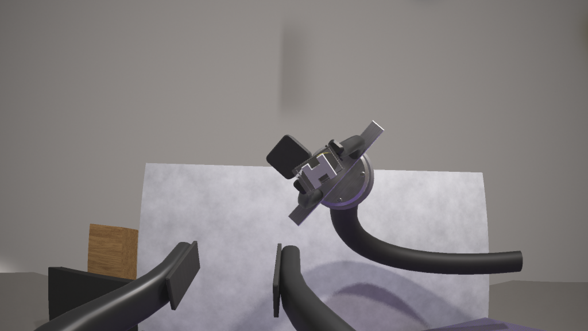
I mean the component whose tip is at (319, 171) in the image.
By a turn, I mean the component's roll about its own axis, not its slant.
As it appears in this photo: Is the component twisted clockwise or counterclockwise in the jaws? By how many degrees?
clockwise, 15°
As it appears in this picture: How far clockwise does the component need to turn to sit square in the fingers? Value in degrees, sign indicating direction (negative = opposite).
-15
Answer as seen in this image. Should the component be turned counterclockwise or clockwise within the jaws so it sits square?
counterclockwise
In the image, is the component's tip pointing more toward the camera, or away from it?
toward
